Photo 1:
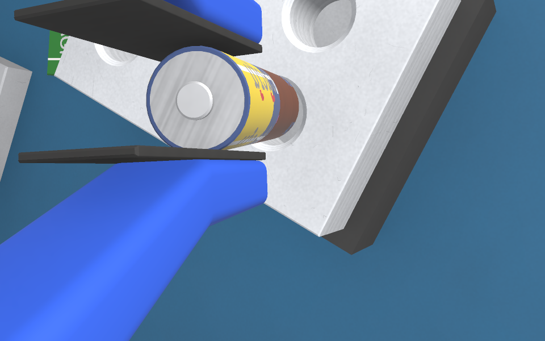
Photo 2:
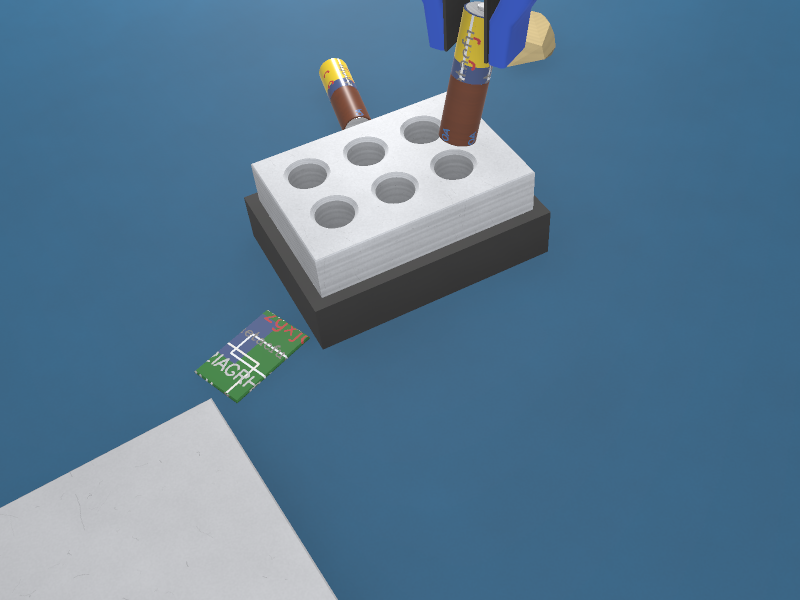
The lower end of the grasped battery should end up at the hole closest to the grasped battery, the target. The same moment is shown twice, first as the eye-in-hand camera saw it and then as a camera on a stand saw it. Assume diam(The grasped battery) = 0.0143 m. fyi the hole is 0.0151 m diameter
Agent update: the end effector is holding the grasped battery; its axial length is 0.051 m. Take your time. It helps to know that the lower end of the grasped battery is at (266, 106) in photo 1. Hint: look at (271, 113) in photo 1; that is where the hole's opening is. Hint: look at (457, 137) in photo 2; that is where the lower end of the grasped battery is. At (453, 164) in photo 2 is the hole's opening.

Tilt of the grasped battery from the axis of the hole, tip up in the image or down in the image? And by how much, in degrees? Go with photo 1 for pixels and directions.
up, 2°

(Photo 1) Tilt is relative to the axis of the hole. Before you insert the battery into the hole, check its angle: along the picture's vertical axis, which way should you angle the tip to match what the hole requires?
Down

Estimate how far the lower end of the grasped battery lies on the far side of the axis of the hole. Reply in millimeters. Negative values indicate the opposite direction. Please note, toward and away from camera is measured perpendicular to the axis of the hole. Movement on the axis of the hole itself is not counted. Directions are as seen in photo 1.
-3.4

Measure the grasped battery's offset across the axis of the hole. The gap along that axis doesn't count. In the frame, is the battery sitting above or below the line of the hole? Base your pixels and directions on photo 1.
Above

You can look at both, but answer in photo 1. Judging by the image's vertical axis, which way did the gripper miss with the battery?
Up

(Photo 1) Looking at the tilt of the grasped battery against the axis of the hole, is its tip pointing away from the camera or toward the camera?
away

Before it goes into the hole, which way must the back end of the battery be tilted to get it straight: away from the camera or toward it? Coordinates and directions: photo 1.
The back end must be tilted 15° away from the camera.

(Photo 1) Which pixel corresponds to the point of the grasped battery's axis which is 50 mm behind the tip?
(196, 100)

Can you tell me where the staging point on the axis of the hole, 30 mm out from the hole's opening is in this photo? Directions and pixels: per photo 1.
(204, 99)

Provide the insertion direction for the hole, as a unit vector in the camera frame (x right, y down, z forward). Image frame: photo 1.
[0.41, -0.01, 0.91]

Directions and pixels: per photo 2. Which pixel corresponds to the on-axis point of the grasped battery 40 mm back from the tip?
(478, 36)

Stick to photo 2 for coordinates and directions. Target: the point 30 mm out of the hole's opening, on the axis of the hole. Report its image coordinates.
(451, 99)

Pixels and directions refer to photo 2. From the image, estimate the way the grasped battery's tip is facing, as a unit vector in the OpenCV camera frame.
[-0.15, 0.77, 0.62]

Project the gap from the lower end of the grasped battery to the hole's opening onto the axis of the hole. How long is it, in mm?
10.2 mm

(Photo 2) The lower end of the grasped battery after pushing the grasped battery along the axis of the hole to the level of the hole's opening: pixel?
(457, 158)

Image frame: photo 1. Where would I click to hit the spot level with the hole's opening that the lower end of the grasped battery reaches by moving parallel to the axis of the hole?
(285, 110)
